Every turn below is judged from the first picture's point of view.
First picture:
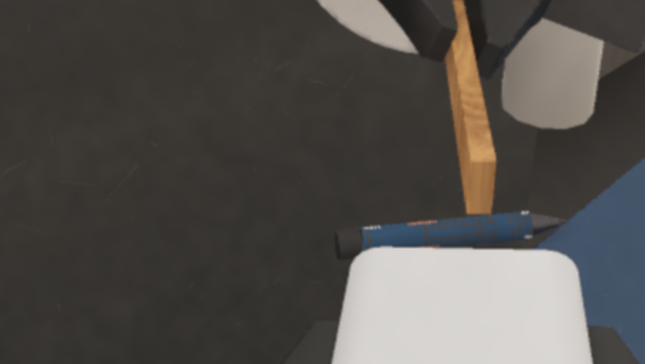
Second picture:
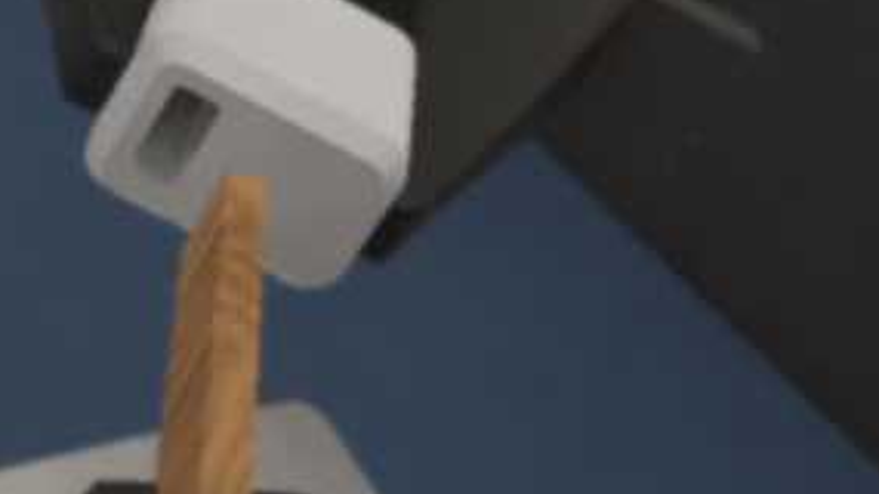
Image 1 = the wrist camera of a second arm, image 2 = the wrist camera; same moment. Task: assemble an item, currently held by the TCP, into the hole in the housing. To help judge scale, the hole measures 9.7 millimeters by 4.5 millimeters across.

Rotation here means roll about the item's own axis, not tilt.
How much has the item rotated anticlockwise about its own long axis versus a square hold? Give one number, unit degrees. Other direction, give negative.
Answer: 21
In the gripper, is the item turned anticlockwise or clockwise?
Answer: Anticlockwise
